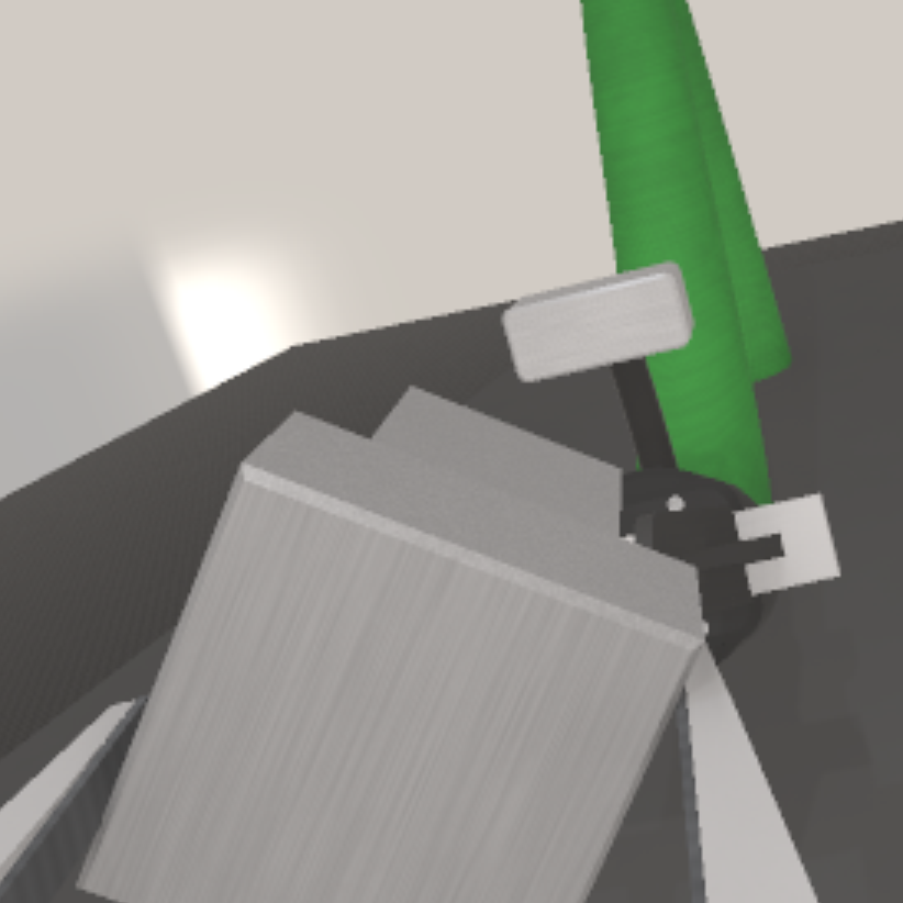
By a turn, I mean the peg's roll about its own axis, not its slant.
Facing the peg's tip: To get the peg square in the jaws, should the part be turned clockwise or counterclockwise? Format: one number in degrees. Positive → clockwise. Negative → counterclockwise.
29.0
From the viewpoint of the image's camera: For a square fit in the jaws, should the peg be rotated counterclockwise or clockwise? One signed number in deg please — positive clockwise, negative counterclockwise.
-29.0
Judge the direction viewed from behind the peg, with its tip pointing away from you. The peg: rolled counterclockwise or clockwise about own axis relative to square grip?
clockwise
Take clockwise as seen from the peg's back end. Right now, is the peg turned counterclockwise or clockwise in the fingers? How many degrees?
clockwise, 29.0°
